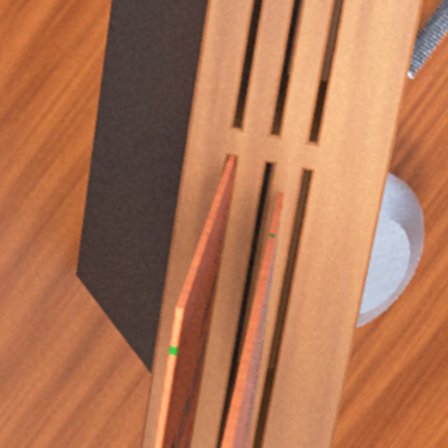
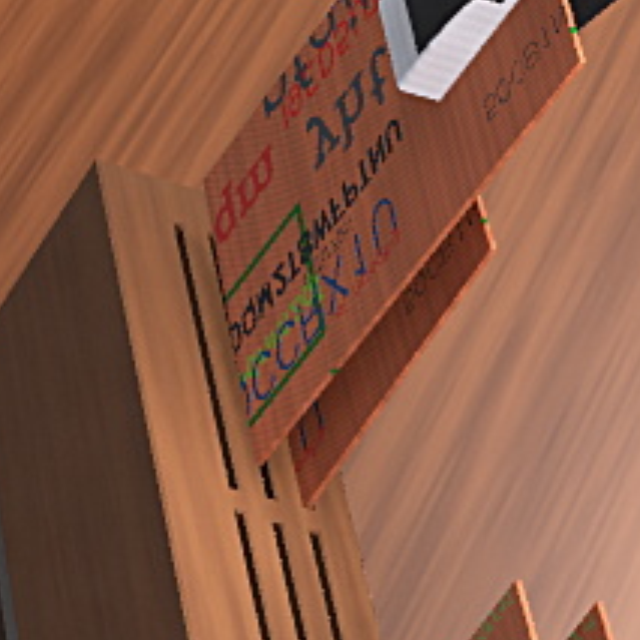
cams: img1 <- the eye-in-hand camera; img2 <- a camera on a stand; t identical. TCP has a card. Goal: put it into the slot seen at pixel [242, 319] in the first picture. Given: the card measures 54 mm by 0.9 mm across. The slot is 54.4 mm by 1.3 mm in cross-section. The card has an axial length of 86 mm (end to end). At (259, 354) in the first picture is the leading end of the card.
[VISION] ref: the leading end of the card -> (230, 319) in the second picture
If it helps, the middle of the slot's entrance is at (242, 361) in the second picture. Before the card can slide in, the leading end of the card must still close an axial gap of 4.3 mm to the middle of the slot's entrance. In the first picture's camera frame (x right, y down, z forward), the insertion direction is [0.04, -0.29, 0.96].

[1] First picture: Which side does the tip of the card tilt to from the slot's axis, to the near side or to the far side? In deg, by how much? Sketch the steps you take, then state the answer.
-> If it were straight, the card would be seen about 29° from end-on
It's seen about 24° from end-on
Its back end leans 29 - 24 = 5° to the near side, so its tip points to the far side
=> far side, 5°

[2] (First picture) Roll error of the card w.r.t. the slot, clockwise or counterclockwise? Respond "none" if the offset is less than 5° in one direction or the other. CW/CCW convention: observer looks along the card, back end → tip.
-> none

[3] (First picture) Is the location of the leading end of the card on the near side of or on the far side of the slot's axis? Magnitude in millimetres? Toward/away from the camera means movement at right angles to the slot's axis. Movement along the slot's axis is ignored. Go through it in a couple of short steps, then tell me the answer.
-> The first picture: tip at (259, 354), slot at (242, 319)
The second picture: tip at (230, 319), slot at (242, 361)
Let g be the gap along the axis, d the offset away from the first picture's camera, and s the offset to the right in the first picture
s ≈ 3.8 mm
In the first picture it looks 4.7 mm out along the axis: 0.46 g + 0.89 d - 0.02 s = 4.7
In the second picture it looks 4.0 mm out along the axis: 0.83 g + 0.49 d - 0.28 s = 4.0
Solving: g = 4.2 mm, d = 3.2 mm
=> far side, 3.2 mm
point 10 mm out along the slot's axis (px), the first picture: (235, 349)
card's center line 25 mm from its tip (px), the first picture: (245, 427)
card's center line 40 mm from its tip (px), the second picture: (369, 139)
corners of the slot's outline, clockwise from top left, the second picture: (211, 238), (218, 240), (275, 493), (267, 491)
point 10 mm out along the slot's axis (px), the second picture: (275, 313)
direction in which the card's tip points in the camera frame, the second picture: [-0.51, 0.67, 0.53]
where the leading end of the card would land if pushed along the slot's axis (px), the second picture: (216, 339)
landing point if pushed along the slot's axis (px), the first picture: (261, 341)

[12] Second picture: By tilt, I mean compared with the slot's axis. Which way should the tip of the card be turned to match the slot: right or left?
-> Right

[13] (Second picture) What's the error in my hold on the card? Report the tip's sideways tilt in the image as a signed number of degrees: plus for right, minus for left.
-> -3°

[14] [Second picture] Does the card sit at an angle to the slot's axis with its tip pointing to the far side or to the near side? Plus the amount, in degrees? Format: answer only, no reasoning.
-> far side, 5°
